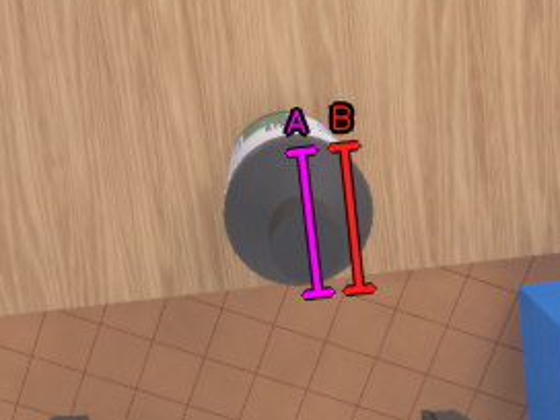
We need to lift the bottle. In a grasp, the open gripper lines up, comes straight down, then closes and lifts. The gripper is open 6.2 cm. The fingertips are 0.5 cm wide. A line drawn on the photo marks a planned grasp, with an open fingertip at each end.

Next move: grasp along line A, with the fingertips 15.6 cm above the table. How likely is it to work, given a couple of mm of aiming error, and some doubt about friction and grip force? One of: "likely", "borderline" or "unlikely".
likely
